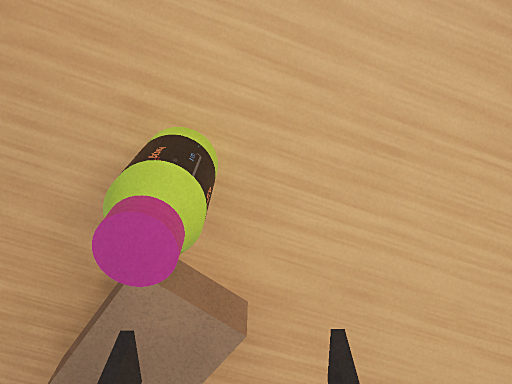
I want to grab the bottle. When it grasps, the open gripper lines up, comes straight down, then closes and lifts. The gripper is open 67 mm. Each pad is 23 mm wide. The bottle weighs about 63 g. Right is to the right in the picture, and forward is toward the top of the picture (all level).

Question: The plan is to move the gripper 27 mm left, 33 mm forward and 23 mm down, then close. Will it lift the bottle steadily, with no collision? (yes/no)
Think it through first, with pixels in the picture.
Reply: Open fingertips: (72, 241) and (251, 239)
Their height above the table: 68 mm
Way in: clear.
The fingers overlap it by 20 mm from their tips.
Width at the pads: 31 mm
Once gripped, the pads press on it about 25° from head-on.
Weight: about 63 g
Center of mass: (165, 193), 5 mm horizontally from the middle of where it's gripped
The pads can hold that.
Answer: yes
